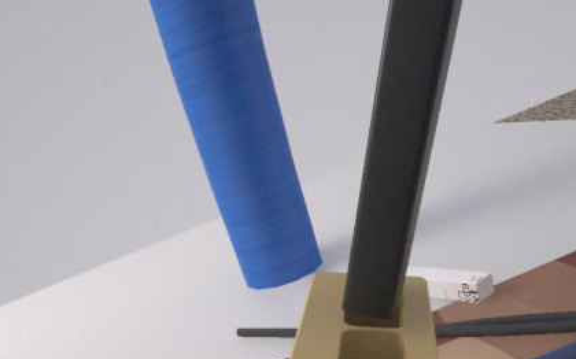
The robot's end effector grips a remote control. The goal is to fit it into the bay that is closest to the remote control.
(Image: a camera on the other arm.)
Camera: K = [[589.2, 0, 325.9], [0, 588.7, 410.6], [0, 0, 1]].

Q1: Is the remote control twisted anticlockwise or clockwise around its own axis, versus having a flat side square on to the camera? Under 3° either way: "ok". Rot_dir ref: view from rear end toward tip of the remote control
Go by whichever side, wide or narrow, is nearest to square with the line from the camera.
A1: clockwise
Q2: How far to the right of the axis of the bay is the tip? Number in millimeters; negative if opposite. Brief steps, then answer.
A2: Tip at (374, 297), bay at (374, 300)
Gap along the axis ≈ 2.6 mm
Pushed straight in, it lands at (374, 304)
Its miss has a component of 0.6 px to the left
Scale that way ≈ 2.84 px/mm
Offset = 0.6 / 2.84 = 0.2 mm
So: -0.2
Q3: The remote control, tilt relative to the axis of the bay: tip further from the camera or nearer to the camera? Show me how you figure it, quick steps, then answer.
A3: If it were straight, the remote control would be seen about 67° from end-on
It's seen about 72° from end-on
Its rear end leans 72 - 67 = 5° further from the camera, so its tip points nearer to the camera
So: nearer
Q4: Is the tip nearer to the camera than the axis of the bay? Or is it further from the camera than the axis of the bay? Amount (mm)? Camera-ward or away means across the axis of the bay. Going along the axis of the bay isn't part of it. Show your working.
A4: Tip at (374, 297), bay at (374, 300)
Gap along the axis ≈ 2.6 mm
Pushed straight in, it lands at (374, 304)
Its miss has a component of 3.4 px nearer to the camera
Scale that way ≈ 1.15 px/mm
Offset = 3.4 / 1.15 = 3.0 mm
So: nearer, 3.0 mm
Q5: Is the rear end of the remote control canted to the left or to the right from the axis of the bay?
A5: right
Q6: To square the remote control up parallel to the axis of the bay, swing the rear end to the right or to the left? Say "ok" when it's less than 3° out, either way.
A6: left
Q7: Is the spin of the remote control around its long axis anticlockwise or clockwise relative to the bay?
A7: clockwise
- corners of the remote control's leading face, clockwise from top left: (361, 277), (404, 286), (390, 320), (340, 310)
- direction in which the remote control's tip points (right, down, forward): [-0.13, 0.86, 0.50]
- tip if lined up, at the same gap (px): (375, 294)
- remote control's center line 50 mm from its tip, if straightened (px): (385, 142)
